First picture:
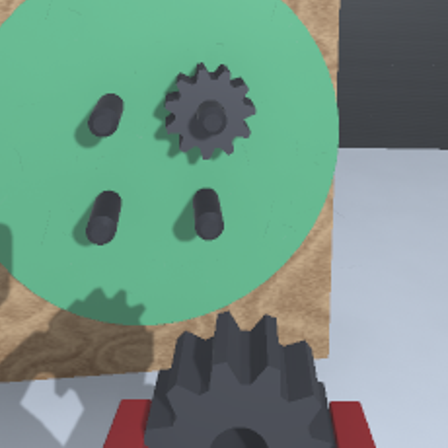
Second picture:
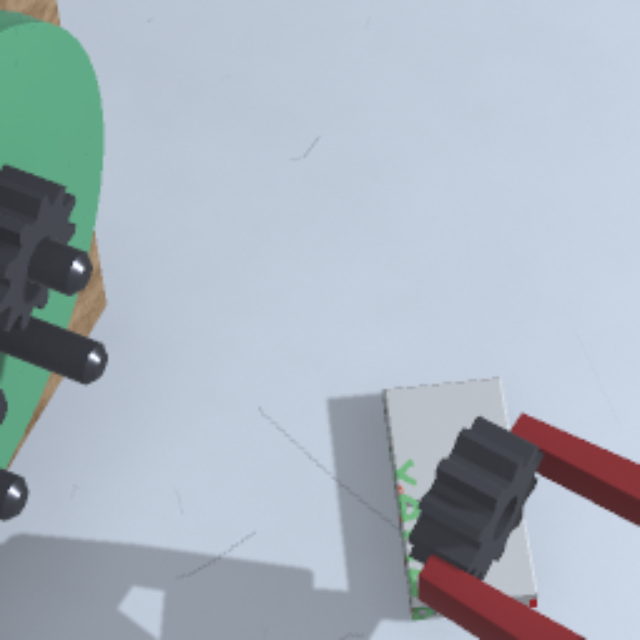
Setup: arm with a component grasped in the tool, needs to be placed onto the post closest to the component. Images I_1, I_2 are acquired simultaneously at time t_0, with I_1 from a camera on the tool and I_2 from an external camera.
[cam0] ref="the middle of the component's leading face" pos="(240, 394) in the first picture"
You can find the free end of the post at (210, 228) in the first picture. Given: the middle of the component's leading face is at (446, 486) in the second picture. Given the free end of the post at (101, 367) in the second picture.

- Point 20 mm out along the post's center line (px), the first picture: (214, 260)
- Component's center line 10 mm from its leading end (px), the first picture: (239, 438)
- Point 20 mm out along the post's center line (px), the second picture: (184, 399)
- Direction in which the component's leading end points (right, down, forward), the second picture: [-0.86, -0.39, 0.34]
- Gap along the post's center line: 80 mm
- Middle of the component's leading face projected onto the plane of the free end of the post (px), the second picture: (98, 351)
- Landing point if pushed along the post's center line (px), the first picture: (210, 210)
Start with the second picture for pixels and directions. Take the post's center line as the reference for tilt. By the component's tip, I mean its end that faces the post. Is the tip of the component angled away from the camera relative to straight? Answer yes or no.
yes
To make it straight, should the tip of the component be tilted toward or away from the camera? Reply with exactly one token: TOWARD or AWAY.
TOWARD
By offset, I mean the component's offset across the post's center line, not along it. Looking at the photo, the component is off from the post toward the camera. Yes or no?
Yes
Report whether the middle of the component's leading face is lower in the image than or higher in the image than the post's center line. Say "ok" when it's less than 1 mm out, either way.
Higher
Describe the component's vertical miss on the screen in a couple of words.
Too far up
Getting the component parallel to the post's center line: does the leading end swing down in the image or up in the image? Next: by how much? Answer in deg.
Down, 7°
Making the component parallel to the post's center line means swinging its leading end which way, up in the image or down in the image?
Down
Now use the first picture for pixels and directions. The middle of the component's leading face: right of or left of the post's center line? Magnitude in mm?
Right, 1 mm
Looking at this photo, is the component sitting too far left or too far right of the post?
It's sitting too far right.
